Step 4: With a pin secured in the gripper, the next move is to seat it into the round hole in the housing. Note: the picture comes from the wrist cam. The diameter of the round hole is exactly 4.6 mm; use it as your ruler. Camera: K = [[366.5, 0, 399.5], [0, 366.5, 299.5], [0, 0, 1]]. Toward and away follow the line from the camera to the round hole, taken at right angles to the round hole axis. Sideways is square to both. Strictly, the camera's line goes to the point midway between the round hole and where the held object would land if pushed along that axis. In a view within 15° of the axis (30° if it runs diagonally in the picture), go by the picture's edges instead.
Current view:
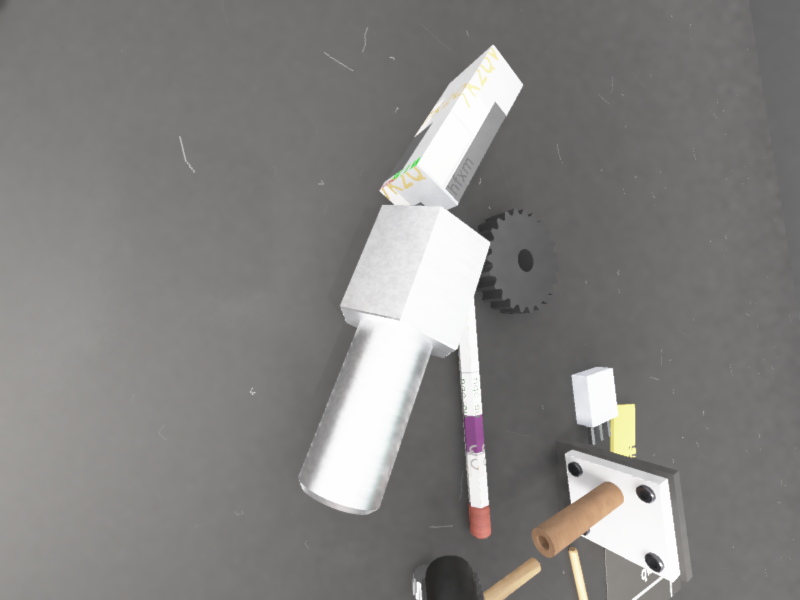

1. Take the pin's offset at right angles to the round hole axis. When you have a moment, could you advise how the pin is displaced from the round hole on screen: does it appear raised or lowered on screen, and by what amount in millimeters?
Lowered, 4 mm
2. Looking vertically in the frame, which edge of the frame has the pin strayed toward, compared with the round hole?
The bottom edge
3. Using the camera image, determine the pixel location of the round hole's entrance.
[542, 542]
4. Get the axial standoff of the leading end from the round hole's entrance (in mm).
10 mm
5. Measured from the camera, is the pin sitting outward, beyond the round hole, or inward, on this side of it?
Inward
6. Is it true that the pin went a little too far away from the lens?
No
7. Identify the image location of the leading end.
[536, 563]
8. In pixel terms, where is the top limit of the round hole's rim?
[538, 536]
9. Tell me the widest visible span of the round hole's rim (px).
15 px
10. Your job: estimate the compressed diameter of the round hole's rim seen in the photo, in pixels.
8 px
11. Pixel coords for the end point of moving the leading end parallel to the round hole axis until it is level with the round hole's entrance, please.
[554, 550]
